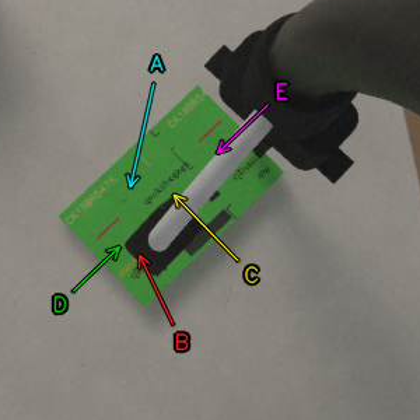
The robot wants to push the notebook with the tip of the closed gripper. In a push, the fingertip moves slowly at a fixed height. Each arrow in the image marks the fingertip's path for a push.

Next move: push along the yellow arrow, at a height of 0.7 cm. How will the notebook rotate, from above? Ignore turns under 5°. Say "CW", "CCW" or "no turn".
no turn
